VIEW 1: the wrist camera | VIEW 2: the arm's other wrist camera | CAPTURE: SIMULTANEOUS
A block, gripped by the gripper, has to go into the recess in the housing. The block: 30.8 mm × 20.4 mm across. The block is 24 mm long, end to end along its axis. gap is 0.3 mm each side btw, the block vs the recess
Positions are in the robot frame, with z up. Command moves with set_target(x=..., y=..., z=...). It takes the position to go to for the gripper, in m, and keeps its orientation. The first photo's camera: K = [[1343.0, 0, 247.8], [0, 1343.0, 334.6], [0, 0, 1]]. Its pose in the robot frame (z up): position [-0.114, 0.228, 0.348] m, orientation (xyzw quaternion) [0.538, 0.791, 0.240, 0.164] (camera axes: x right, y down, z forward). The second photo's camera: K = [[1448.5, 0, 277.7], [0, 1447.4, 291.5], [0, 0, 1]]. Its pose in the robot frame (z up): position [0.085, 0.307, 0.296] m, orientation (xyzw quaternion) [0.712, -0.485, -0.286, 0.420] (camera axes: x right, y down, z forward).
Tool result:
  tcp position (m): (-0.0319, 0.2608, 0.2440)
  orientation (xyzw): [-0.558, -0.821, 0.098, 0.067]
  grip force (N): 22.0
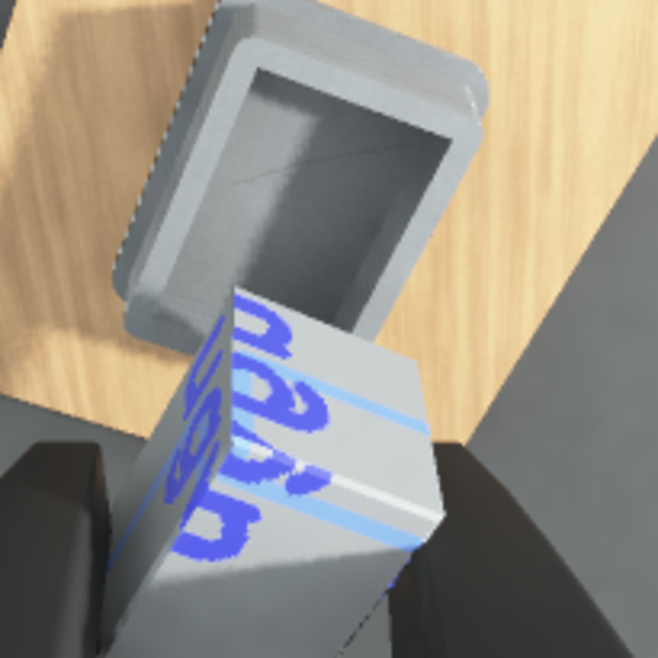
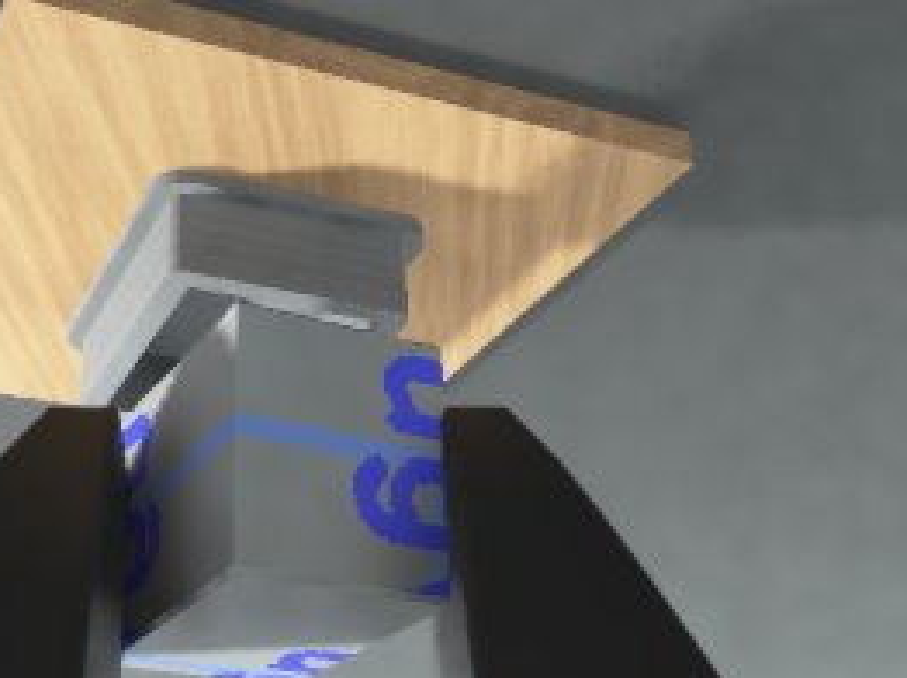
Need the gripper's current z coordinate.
0.2440
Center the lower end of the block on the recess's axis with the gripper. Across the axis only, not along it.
set_target(x=-0.0498, y=0.2579, z=0.2440)
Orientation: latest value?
[-0.558, -0.821, 0.098, 0.067]
